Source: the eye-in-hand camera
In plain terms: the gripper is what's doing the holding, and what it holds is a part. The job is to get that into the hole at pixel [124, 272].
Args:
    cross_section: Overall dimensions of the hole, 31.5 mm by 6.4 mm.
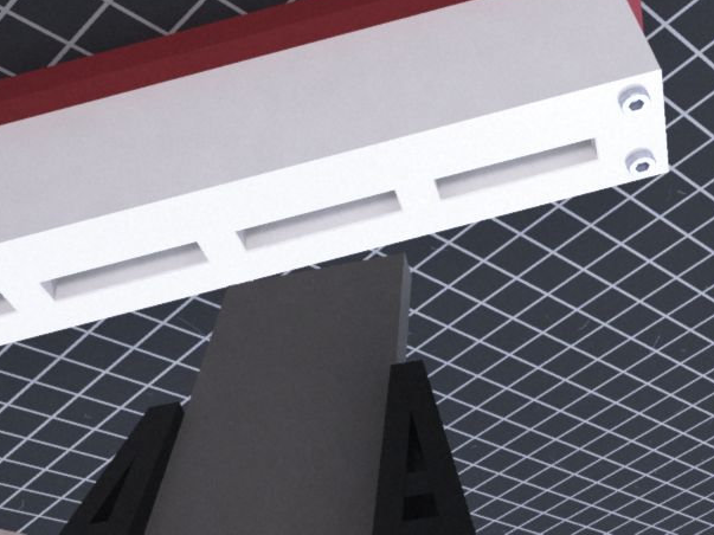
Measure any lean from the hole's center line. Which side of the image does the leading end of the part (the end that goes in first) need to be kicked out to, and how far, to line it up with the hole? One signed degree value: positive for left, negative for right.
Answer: 12°

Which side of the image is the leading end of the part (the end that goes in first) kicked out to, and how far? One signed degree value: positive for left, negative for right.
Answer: -12°

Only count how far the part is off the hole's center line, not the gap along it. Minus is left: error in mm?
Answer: 33.7 mm

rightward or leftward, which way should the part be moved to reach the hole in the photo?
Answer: leftward

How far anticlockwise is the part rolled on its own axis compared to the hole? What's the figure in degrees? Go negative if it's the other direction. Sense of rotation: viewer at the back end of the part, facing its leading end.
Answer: 0

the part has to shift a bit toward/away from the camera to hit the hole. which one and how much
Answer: away, 28.6 mm

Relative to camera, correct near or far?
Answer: Far

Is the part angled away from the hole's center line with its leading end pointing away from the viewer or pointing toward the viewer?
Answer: Away

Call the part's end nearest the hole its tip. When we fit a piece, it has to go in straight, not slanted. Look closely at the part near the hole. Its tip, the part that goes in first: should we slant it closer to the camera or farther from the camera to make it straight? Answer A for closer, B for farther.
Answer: A

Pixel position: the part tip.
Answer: [319, 279]

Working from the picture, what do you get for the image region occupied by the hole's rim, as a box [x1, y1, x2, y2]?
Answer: [38, 242, 208, 302]

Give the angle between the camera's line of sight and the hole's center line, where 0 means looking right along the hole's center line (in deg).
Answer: 52

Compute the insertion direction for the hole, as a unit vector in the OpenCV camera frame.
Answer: [-0.16, -0.66, 0.74]

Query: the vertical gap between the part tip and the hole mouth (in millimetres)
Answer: 24.2

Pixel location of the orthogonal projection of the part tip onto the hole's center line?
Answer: [111, 385]

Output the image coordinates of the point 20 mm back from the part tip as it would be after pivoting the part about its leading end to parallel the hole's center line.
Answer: [327, 389]

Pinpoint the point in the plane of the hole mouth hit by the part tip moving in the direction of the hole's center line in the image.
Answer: [312, 171]
